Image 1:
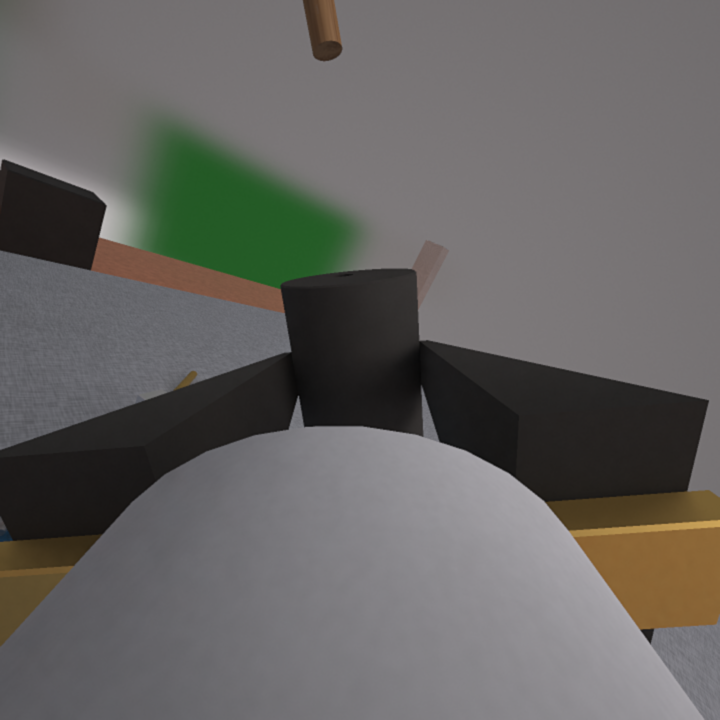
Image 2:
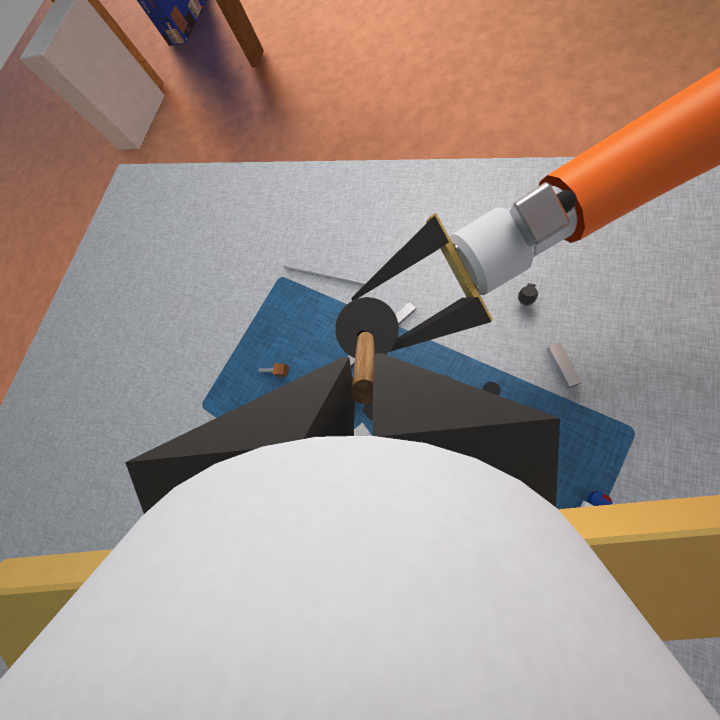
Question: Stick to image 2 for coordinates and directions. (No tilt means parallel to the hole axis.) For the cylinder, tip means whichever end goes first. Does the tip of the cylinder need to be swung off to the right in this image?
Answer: No.
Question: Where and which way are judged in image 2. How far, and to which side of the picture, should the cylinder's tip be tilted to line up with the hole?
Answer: 2° to the left
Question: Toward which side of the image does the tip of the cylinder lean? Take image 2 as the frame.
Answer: Right
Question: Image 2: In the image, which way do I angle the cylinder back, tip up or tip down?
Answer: Tip down
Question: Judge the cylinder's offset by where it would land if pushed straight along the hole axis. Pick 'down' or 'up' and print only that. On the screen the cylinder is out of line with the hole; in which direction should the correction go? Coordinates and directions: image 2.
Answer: down
